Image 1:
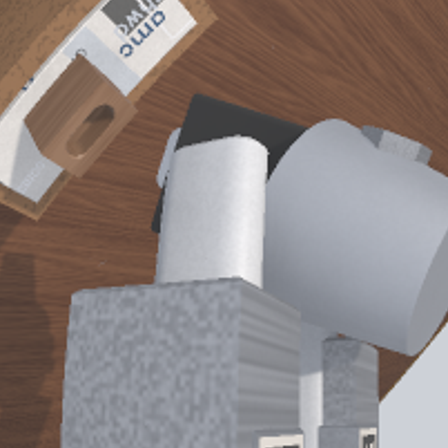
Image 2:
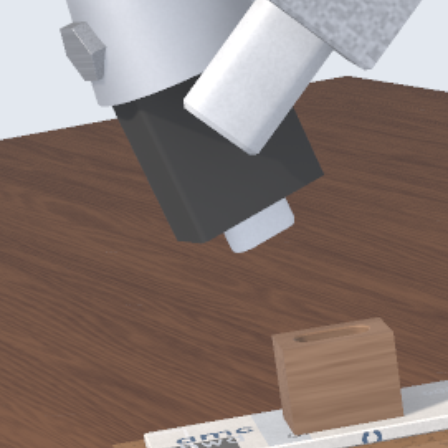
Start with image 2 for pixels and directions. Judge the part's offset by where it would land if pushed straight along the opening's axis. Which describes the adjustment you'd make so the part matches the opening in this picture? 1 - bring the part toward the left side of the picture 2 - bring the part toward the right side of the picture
2
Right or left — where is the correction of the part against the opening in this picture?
Right
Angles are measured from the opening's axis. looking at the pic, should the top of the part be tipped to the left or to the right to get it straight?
right
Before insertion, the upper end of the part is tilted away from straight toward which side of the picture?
Left
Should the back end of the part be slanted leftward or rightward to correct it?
It should be slanted rightward.
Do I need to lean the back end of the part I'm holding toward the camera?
No.
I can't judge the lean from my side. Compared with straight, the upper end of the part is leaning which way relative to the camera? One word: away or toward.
toward
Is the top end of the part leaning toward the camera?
Yes
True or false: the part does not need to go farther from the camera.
True
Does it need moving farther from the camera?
No.
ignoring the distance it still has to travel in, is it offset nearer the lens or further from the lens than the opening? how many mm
further from the lens, 6.8 mm
